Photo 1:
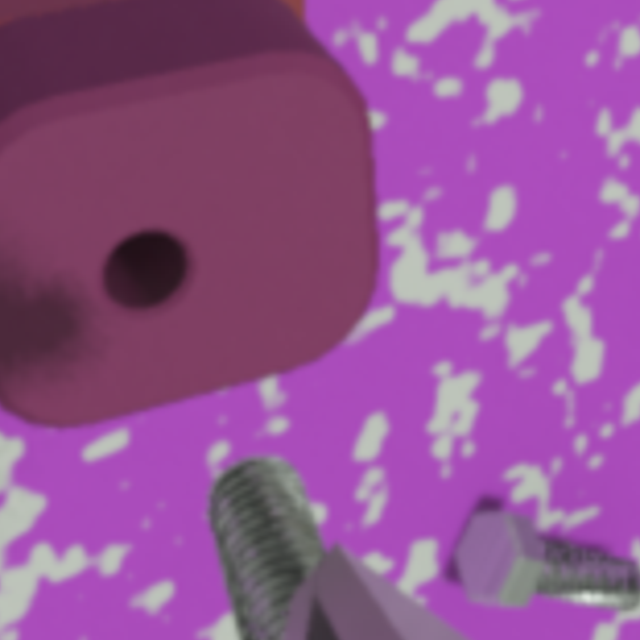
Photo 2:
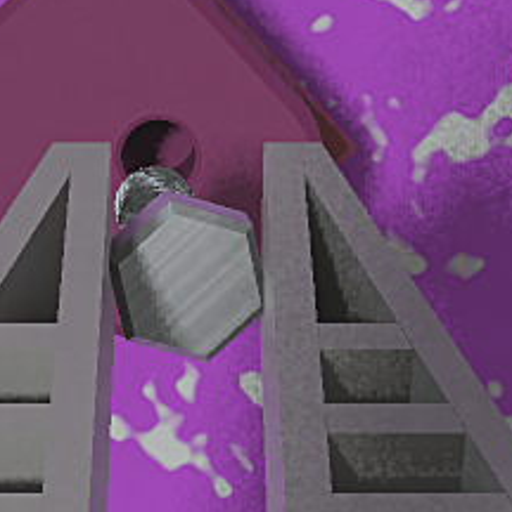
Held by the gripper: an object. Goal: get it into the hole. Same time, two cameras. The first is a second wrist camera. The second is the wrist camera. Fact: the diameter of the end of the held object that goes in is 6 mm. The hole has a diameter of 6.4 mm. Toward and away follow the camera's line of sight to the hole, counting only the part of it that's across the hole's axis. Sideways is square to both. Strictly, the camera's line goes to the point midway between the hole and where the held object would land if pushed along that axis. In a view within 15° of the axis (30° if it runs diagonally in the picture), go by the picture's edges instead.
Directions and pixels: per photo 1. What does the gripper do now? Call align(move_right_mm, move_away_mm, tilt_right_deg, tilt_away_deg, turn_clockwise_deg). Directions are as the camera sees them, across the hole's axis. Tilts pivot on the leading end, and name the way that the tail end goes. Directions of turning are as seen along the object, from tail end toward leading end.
align(0.0, 0.0, 7, -1, 0)
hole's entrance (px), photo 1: (146, 273)
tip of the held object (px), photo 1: (253, 493)
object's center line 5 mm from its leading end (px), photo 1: (271, 552)
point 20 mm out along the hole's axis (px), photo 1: (223, 431)
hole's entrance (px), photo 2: (158, 157)
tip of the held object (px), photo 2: (154, 204)
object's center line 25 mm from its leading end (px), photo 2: (190, 284)
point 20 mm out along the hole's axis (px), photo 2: (154, 192)
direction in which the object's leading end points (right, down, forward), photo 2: [-0.10, -0.23, 0.97]
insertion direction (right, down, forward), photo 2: [0.00, -0.19, 0.98]
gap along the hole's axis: 26 mm
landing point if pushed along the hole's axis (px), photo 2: (158, 156)
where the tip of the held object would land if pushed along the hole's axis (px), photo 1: (147, 274)
